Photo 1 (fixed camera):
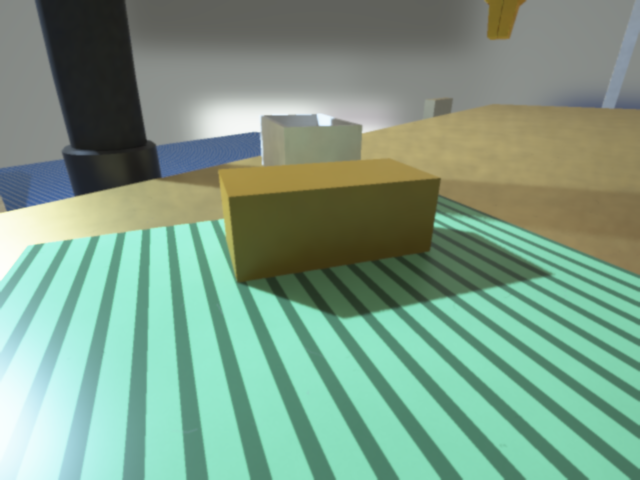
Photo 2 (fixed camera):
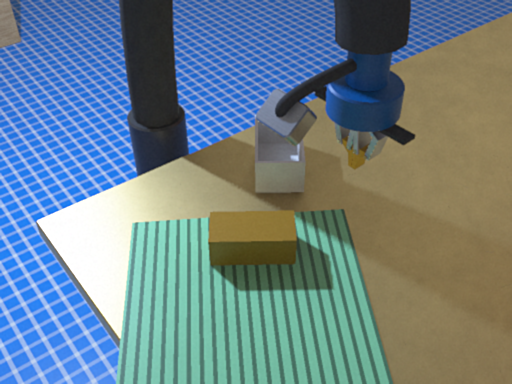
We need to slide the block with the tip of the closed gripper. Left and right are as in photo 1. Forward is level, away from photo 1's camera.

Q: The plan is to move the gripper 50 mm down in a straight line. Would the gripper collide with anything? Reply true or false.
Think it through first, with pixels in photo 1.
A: Path of the gripper's tip: [498, 38] to [482, 123]
Height above the table: 109 mm to 59 mm
Nothing is in the way.
Answer: false
